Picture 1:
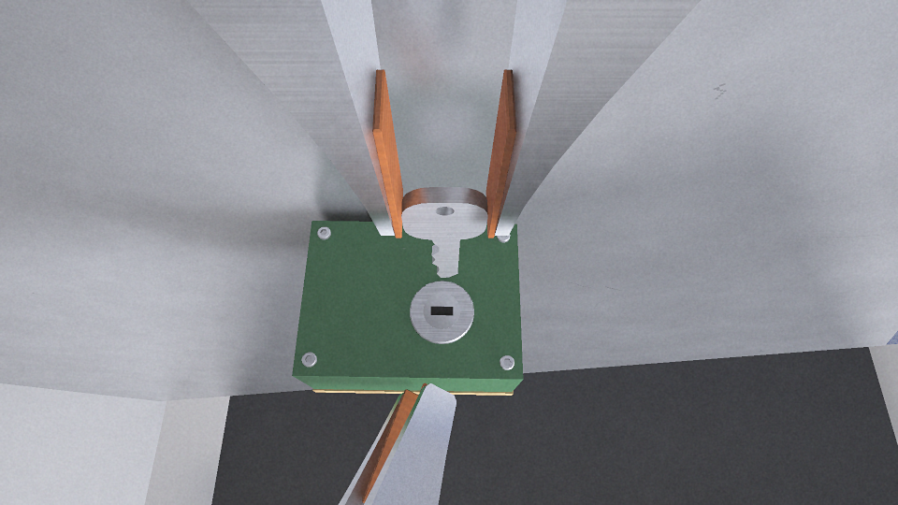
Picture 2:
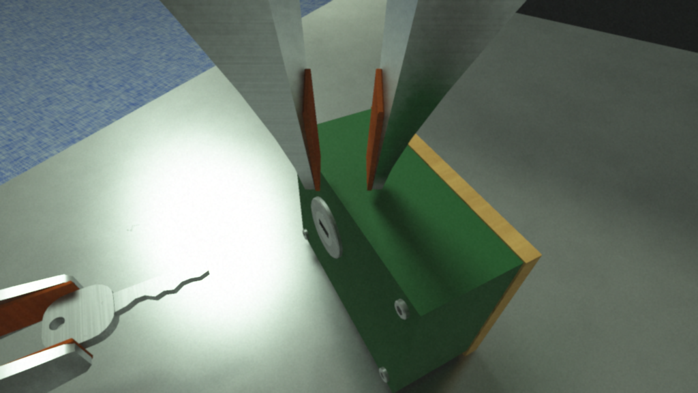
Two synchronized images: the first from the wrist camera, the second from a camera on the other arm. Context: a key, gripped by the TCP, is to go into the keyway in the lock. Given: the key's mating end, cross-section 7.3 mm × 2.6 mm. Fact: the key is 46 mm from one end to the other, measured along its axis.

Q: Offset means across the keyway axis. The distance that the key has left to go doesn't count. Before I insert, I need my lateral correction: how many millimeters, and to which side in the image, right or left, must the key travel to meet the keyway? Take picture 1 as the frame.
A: 1.0 mm, left
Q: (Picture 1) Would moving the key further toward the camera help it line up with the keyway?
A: No
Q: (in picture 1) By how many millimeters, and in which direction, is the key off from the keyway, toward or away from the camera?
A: 0.6 mm toward the camera
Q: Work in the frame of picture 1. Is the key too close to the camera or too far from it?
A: Too close
